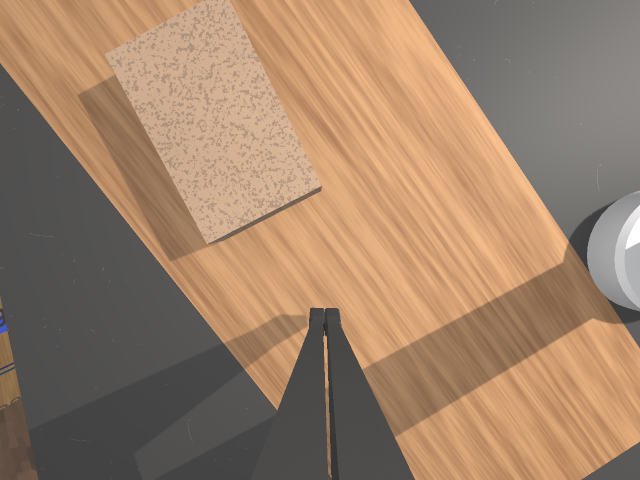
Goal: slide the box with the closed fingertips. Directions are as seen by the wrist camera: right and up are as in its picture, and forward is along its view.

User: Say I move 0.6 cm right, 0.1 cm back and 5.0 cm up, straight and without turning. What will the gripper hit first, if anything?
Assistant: Nothing
